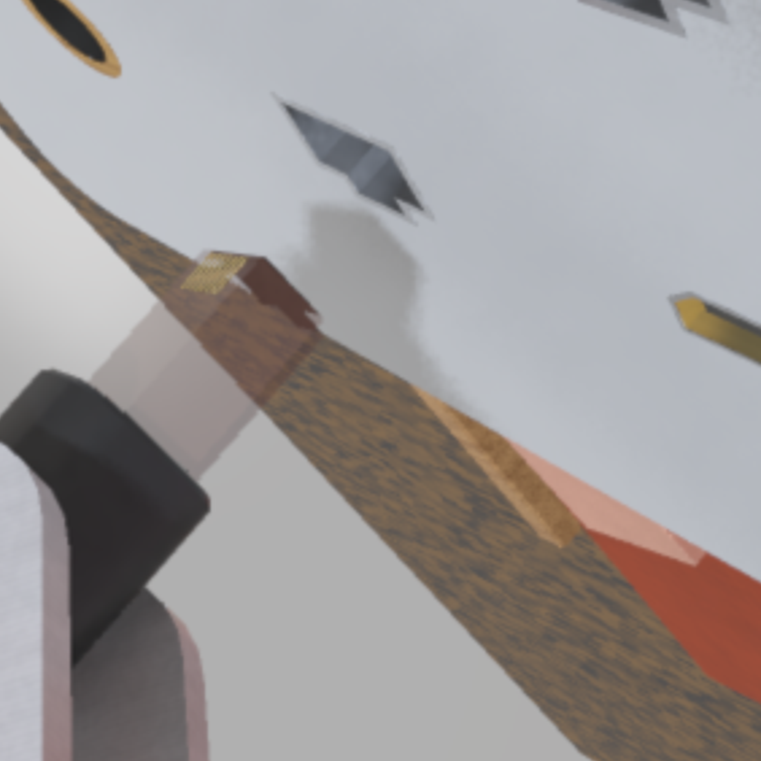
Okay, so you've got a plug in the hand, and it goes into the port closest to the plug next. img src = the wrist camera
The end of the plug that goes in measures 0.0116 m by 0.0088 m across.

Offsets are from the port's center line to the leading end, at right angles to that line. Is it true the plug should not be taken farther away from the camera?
No
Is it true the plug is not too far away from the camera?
Yes
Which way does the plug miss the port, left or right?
right
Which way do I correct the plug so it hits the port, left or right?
left
